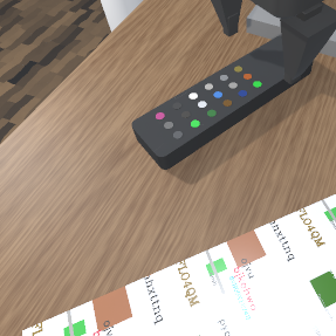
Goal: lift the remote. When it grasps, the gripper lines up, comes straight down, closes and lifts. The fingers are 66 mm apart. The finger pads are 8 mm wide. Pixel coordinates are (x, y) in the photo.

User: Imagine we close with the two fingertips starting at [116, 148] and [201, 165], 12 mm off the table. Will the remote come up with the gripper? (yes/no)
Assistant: no
